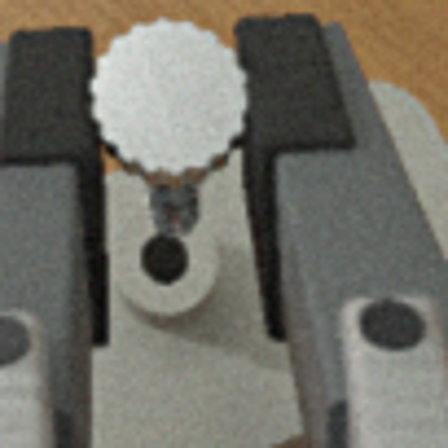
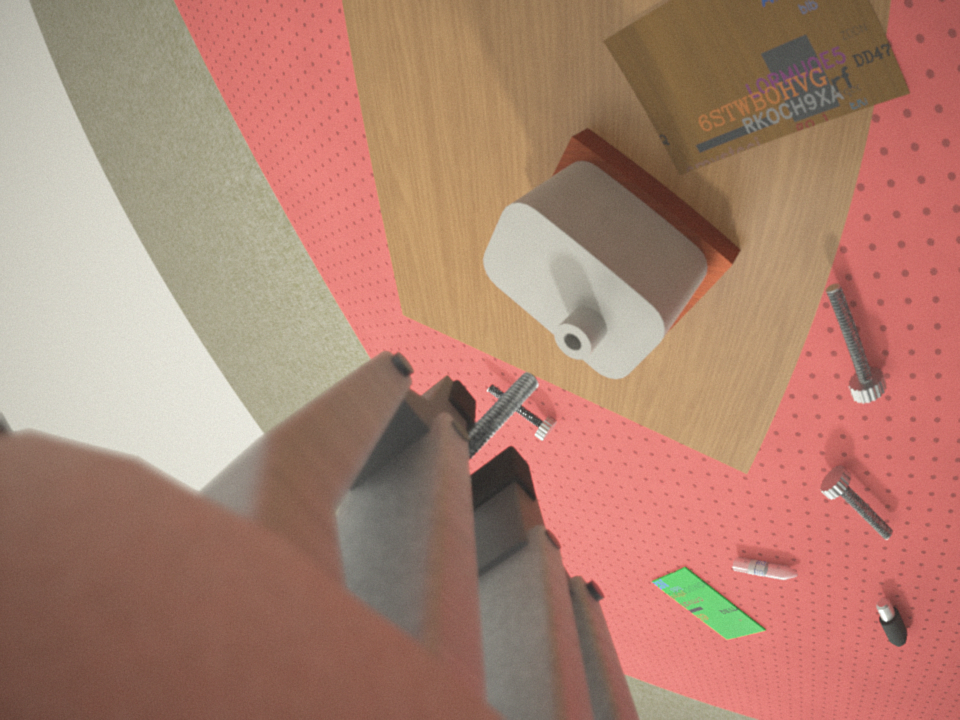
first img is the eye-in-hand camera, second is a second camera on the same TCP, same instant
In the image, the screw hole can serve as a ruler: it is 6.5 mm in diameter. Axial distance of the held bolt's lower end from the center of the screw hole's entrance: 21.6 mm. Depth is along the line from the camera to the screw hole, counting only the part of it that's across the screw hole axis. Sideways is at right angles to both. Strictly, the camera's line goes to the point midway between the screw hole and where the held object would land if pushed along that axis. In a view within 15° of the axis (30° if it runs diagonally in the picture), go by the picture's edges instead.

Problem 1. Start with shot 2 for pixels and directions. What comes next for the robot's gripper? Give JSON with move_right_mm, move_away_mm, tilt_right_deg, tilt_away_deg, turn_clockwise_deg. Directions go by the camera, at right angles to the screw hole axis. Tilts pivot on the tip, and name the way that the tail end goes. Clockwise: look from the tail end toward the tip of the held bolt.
{"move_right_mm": 1.5, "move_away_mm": 0.3, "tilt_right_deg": 0, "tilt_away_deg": 1, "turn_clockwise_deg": 0}
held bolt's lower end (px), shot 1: [174, 212]
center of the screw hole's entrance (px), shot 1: [164, 258]
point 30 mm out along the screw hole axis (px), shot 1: [160, 194]
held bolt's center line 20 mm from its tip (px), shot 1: [172, 165]
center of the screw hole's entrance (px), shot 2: [572, 342]
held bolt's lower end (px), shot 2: [530, 379]
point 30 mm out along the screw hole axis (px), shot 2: [517, 401]
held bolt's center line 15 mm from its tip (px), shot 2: [500, 412]
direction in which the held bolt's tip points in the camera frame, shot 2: [0.60, -0.57, 0.56]
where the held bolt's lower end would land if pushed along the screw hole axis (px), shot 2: [569, 338]
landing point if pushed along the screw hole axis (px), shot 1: [176, 257]
